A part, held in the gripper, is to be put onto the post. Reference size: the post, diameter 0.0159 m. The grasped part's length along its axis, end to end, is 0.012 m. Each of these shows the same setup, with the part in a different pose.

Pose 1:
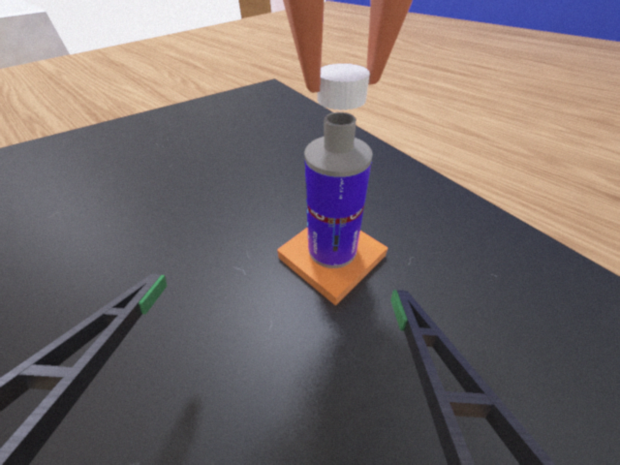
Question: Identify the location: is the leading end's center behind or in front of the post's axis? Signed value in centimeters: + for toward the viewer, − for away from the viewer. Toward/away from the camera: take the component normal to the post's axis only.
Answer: 0.00

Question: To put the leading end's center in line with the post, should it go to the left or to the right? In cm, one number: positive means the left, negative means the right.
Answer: 0.00

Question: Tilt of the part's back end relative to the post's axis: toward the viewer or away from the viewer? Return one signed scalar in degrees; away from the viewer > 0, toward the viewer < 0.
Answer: 0

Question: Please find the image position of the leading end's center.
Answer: [341, 99]

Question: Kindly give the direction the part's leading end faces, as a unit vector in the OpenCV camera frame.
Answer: [0.02, 0.68, 0.73]

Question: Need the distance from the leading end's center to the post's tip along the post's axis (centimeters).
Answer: 0.92 cm

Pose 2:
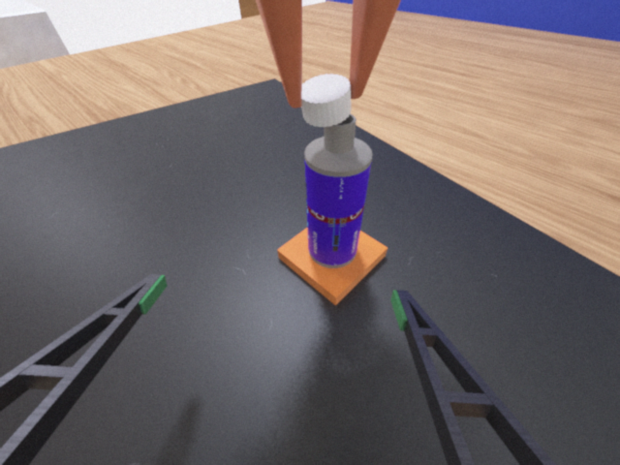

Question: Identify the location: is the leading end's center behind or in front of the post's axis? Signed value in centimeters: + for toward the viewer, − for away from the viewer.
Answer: 0.28

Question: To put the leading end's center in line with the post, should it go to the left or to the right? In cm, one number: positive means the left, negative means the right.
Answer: -0.66

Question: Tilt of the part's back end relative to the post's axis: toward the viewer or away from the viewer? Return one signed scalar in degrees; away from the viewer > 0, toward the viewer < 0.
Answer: -9

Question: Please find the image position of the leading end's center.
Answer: [327, 111]

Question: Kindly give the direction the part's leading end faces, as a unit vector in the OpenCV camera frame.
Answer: [0.16, 0.55, 0.82]

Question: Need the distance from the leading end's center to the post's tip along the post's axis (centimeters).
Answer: 0.45 cm

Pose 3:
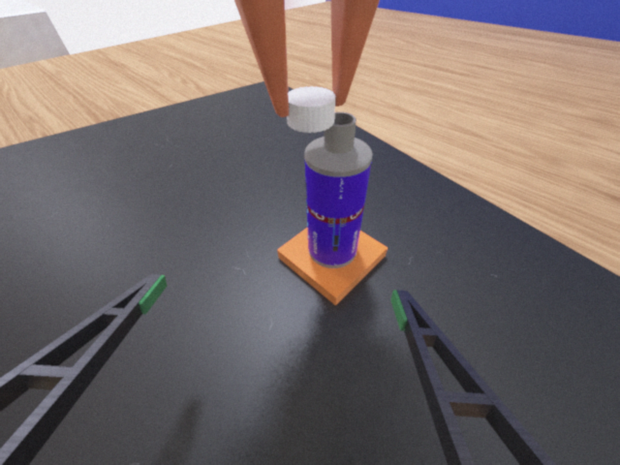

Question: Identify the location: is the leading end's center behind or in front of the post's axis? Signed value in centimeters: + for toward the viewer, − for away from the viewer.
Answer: 0.32

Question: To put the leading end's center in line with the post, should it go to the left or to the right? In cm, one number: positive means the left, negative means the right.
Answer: -1.46

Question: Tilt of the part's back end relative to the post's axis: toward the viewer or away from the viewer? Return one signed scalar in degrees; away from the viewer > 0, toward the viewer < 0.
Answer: 0

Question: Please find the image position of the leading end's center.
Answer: [310, 121]

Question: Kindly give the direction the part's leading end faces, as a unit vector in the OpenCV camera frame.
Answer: [0.02, 0.68, 0.73]

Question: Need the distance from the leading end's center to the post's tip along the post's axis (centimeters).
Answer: 0.01 cm

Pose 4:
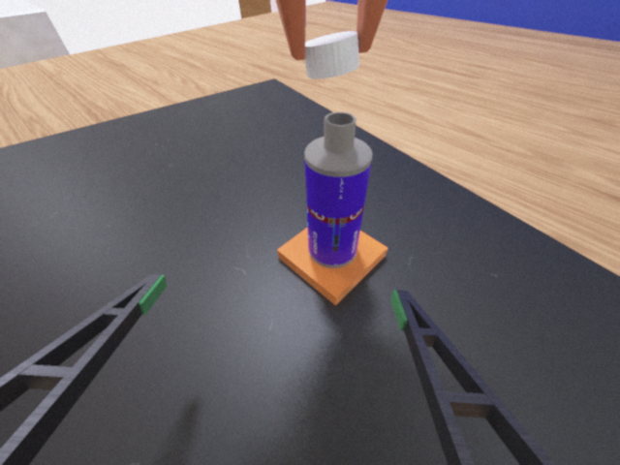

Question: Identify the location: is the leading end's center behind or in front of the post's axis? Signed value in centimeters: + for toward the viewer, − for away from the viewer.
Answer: 0.04

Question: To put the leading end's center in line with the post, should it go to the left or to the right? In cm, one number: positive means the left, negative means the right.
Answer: -0.45

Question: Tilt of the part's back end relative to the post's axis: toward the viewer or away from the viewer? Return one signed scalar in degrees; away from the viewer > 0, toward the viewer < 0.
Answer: 5

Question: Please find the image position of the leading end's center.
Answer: [333, 70]

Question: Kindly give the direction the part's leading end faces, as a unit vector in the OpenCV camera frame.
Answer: [0.20, 0.74, 0.65]

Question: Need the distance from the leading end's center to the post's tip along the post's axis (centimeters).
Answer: 2.17 cm

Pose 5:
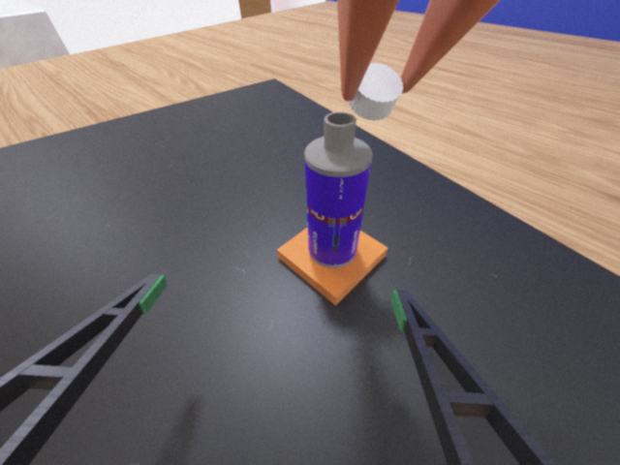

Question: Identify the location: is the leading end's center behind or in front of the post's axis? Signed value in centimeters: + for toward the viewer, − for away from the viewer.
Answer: -0.73

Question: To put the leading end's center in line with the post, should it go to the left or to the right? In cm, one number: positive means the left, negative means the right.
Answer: 1.39

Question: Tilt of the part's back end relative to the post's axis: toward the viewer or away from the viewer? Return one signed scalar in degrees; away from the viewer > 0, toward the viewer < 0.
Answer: -22

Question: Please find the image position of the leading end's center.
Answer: [370, 101]

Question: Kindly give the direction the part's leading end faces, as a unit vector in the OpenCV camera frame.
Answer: [-0.12, 0.33, 0.94]

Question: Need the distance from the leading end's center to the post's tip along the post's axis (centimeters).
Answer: 0.58 cm
